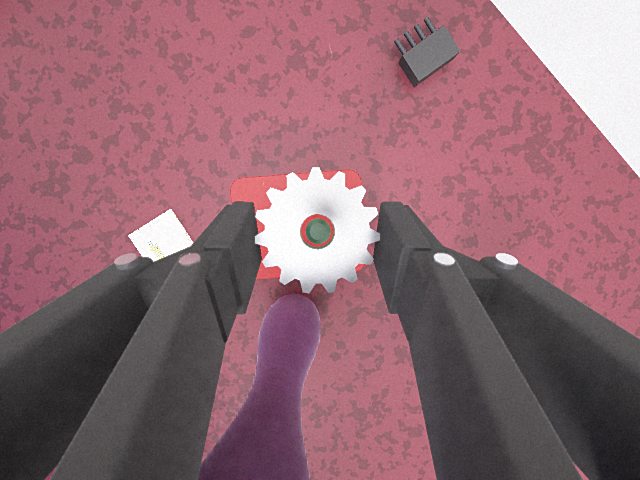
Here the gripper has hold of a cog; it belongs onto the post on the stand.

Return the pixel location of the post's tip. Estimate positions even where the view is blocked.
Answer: (318, 231)
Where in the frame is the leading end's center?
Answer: (317, 230)
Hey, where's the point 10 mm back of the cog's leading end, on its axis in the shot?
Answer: (317, 231)
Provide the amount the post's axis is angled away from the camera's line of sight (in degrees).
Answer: 3
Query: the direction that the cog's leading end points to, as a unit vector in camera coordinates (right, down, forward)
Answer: [-0.01, -0.08, 1.00]
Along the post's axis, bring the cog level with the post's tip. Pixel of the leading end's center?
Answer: (317, 229)
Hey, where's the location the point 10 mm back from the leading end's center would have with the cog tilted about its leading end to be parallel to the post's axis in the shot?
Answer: (317, 232)
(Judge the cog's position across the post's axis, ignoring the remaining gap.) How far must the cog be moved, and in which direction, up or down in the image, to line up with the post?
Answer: 0.8 mm down
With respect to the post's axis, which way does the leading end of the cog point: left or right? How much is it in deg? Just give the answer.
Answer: 0°
